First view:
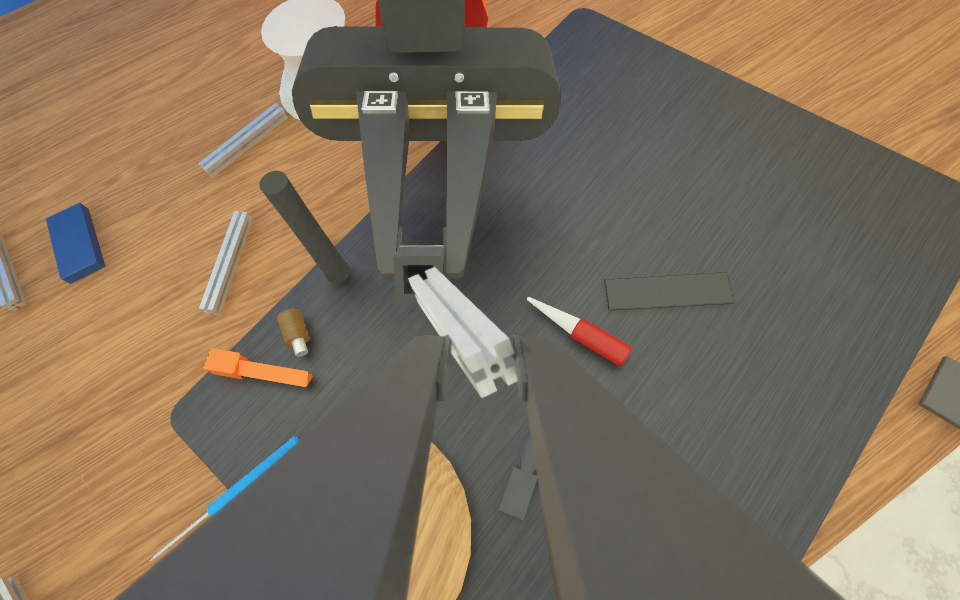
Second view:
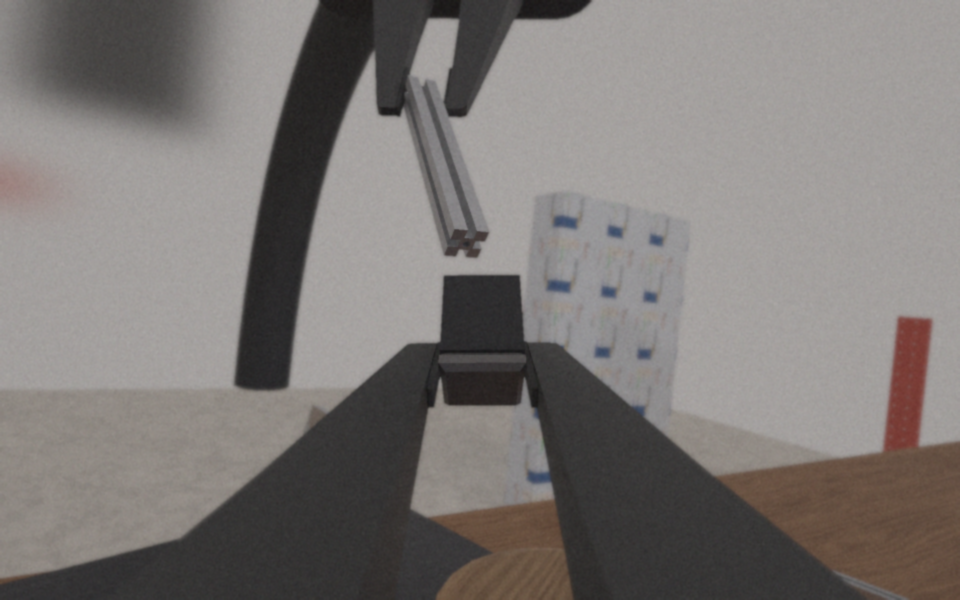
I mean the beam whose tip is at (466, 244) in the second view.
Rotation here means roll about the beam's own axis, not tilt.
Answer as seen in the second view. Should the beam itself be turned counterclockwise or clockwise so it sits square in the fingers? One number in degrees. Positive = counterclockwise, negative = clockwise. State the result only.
+20.3
